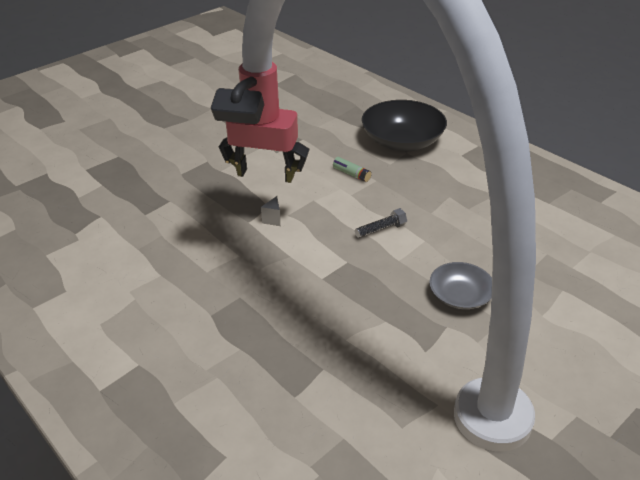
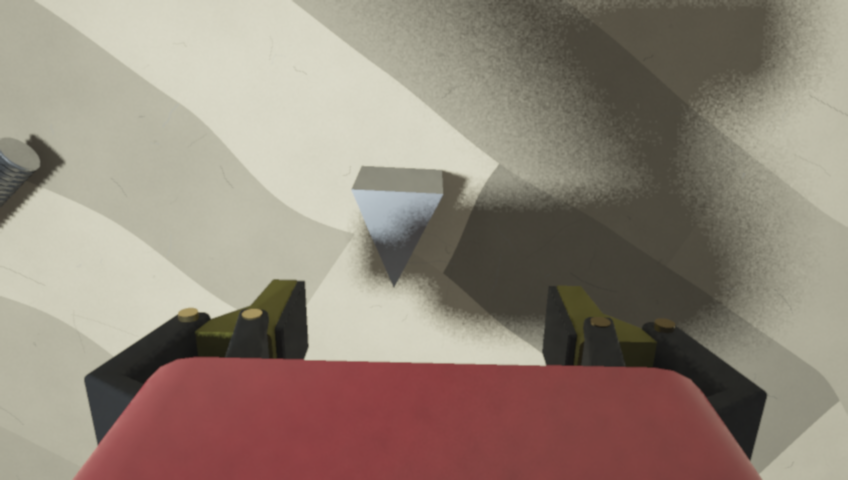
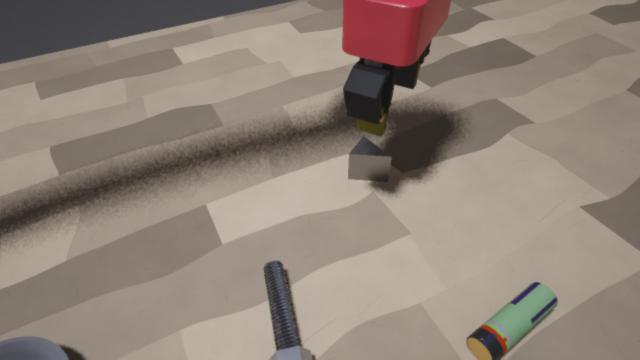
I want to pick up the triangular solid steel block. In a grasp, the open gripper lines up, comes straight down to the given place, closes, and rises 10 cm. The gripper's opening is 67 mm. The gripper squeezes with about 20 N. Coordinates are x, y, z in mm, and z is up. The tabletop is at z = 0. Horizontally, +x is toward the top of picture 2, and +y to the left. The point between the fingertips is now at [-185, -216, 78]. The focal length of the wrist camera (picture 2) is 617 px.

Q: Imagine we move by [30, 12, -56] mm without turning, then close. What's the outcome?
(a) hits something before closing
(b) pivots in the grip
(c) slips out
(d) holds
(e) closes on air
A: d

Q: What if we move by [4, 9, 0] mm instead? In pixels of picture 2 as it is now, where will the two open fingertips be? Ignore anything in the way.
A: [276, 301] and [515, 306]

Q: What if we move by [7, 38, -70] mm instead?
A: [242, 212] and [416, 216]

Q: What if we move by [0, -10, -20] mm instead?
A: [352, 284] and [566, 289]

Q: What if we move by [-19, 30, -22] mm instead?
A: [232, 332] and [437, 337]

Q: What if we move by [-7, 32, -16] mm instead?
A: [217, 309] and [432, 314]

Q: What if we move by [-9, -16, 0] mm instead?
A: [365, 341] and [598, 346]

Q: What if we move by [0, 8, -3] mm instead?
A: [281, 309] and [515, 314]
